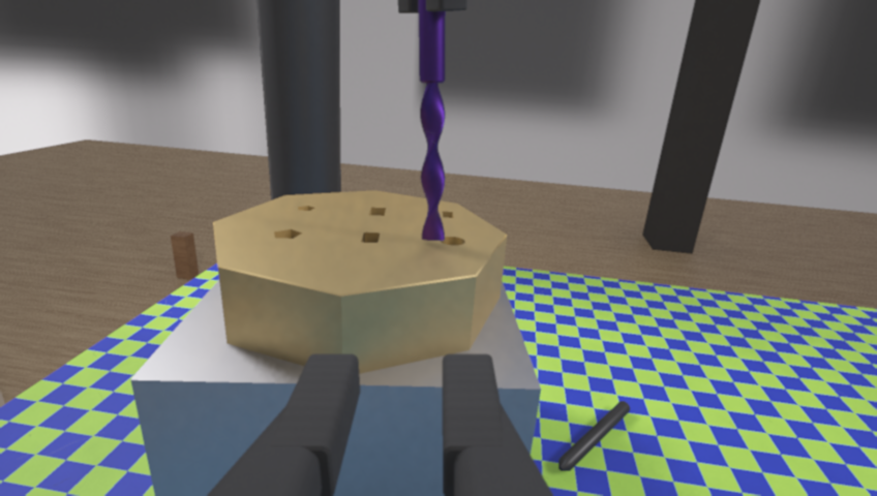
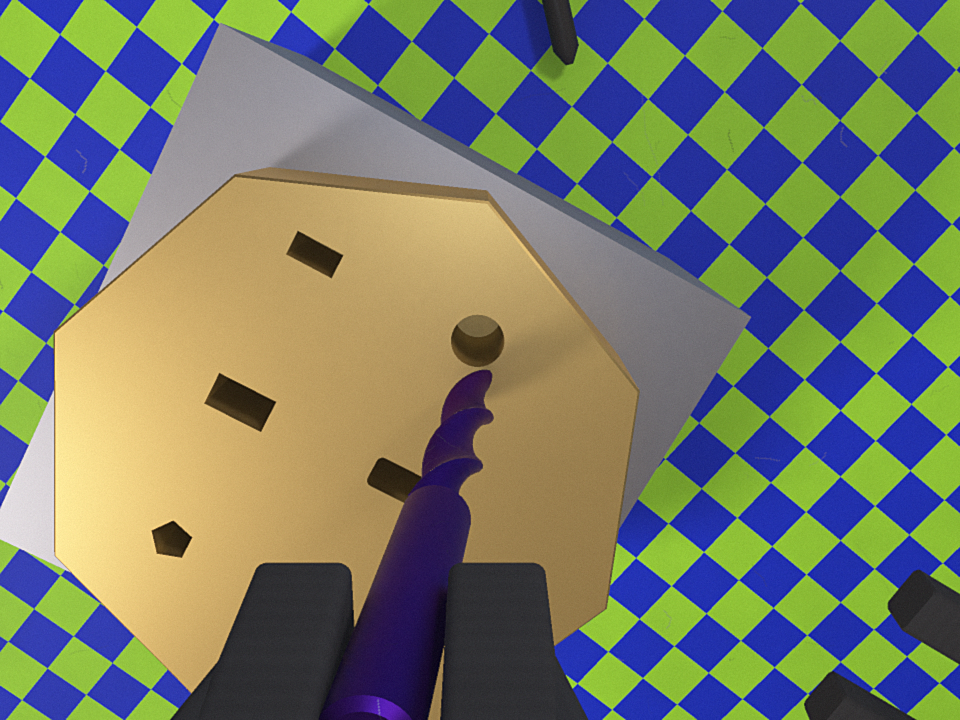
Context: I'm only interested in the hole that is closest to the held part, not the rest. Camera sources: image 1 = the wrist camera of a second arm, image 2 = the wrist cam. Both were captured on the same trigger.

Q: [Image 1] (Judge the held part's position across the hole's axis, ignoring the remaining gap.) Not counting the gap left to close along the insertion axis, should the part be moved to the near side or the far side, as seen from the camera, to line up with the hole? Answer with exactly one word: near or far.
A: far
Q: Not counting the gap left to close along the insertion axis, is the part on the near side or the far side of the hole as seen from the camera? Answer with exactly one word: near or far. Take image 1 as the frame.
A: near
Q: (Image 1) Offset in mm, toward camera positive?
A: 4.7 mm
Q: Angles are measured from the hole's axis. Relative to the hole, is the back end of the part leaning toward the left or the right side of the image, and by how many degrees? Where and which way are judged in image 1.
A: Toward the left side, 3.5 degrees
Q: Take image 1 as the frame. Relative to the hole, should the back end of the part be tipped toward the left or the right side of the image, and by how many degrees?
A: Toward the right side, 3.5 degrees
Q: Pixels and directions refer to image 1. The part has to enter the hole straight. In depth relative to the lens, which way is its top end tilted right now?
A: Away from the lens
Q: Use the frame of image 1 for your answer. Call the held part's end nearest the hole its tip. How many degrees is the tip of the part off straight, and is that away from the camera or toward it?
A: 3.5°, toward the camera
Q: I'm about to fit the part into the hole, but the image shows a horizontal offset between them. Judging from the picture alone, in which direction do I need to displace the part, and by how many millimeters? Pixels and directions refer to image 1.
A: Right, 8.2 mm.
